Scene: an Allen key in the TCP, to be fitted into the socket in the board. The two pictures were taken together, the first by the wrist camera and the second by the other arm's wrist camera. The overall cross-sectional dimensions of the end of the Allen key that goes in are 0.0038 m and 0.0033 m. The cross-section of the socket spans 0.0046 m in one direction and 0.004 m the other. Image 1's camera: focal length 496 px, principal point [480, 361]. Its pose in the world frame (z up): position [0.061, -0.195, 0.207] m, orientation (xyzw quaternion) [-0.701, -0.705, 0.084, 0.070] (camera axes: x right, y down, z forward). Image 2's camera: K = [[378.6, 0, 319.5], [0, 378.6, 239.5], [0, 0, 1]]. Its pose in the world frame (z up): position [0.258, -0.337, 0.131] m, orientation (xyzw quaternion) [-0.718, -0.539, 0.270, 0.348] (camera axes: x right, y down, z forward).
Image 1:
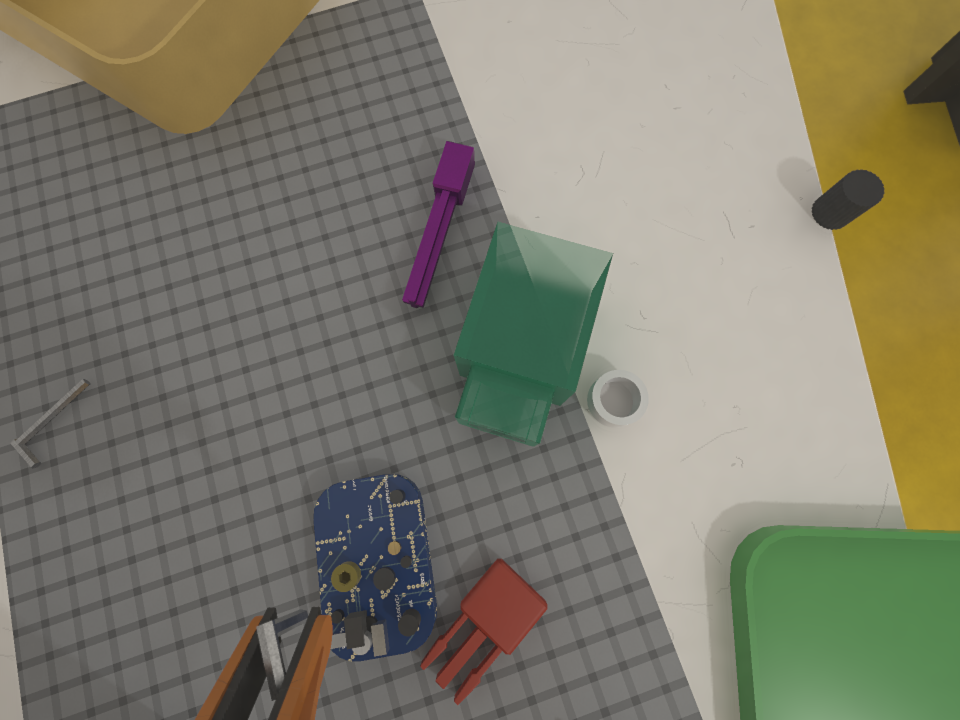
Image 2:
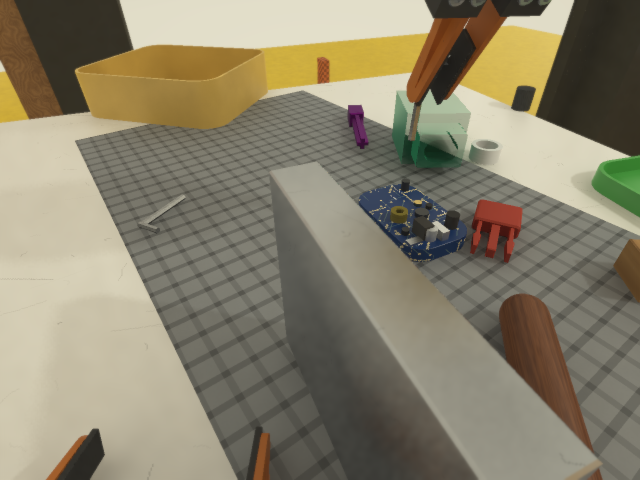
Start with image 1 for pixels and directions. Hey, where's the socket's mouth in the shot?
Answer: [344, 578]

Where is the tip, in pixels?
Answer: [302, 616]

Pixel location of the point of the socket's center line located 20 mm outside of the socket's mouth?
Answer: [326, 591]

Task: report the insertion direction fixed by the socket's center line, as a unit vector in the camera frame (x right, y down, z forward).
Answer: [0.02, 0.22, 0.98]

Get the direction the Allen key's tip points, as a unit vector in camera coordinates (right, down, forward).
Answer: [-0.12, 0.38, 0.92]

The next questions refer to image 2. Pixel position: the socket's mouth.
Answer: [399, 210]

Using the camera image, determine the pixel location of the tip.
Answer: [411, 140]

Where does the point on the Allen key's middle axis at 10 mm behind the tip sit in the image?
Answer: [415, 119]

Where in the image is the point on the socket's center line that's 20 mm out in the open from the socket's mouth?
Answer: [403, 178]

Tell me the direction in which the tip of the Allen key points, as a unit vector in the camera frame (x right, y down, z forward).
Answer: [-0.07, 0.90, 0.44]

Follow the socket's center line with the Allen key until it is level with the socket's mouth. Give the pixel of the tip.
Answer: [401, 212]

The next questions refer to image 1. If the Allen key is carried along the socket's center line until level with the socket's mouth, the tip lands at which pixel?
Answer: [344, 583]

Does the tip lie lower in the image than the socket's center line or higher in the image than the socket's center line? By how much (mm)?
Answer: 1.8 mm lower

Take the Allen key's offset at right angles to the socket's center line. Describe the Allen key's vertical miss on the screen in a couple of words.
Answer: Too far down

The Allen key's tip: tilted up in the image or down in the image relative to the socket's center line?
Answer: Down

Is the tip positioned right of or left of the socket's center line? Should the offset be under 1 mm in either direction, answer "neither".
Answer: neither

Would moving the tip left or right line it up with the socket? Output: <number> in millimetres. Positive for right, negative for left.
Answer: -0.2

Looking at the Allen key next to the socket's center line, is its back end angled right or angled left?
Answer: Right

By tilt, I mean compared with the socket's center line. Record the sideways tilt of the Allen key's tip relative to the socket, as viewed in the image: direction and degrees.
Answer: Left, 8.1°

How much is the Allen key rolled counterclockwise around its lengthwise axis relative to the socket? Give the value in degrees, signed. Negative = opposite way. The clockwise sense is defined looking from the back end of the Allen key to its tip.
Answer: 11.2

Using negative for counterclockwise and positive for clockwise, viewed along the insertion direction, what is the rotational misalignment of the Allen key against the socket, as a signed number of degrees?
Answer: -11.2°

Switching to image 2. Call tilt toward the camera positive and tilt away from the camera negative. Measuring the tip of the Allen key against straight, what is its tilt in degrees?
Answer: +12.5°
